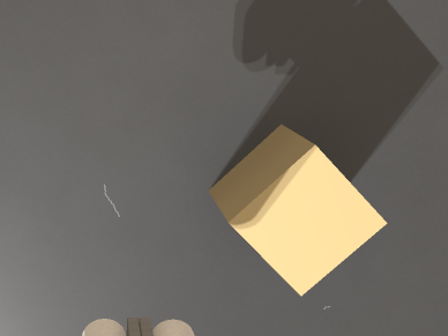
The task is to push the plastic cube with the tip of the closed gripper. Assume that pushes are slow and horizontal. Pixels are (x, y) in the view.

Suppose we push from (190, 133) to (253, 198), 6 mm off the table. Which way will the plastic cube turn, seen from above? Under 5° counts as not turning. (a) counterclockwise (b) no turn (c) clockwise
a
